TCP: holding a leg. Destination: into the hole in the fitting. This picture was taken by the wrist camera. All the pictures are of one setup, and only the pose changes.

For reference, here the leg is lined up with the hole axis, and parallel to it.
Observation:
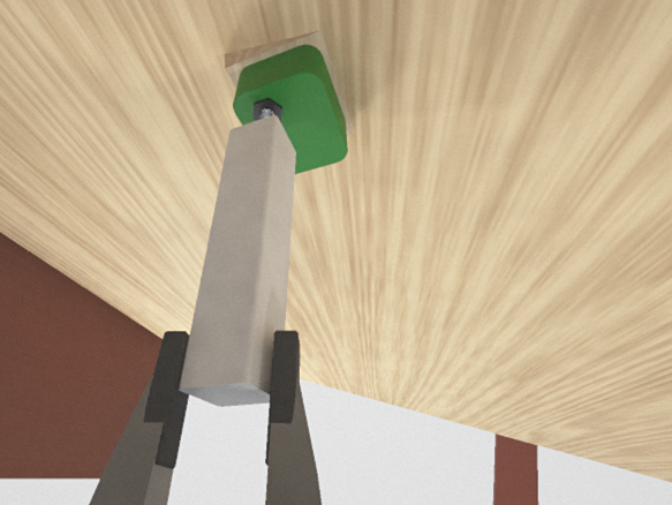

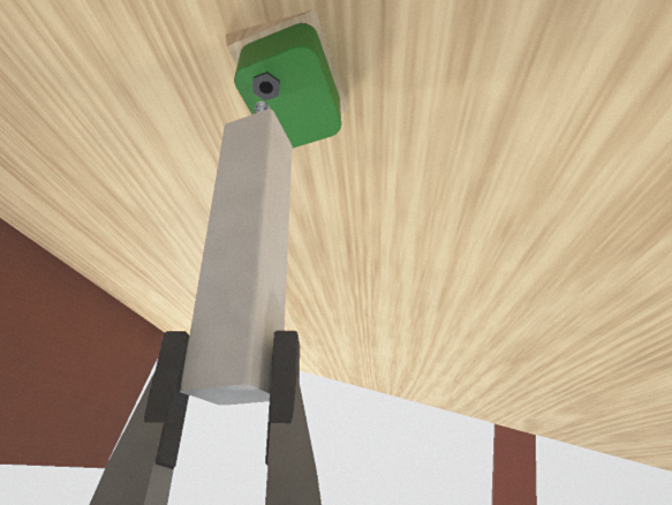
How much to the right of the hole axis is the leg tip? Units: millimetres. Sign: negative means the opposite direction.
-0.5

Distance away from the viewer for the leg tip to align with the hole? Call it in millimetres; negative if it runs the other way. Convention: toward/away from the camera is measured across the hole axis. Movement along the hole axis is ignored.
3.4

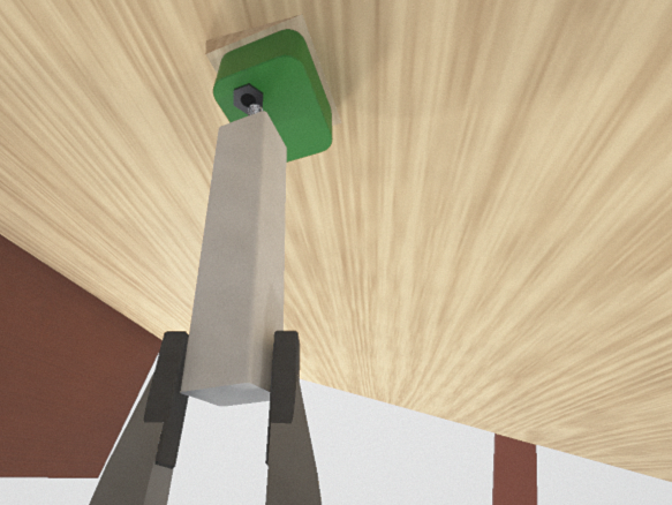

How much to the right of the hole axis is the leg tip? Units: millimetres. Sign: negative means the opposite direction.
3.6

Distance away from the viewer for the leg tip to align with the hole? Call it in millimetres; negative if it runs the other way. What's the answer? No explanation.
-2.8

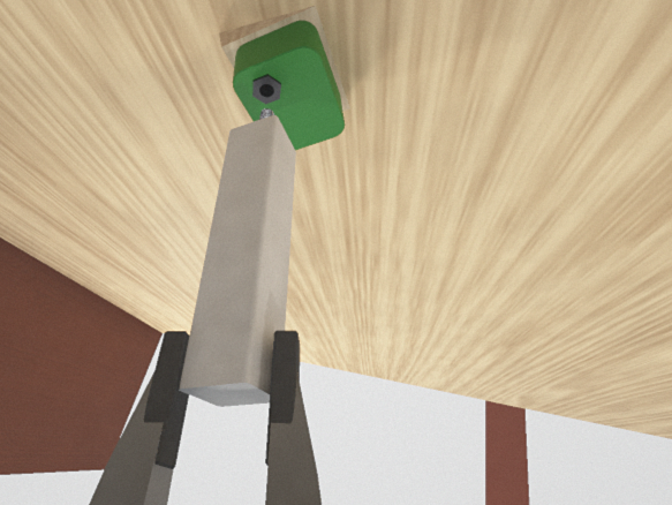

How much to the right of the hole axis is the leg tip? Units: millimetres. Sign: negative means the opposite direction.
0.5

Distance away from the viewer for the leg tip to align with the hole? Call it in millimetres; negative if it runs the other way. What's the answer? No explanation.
-3.4
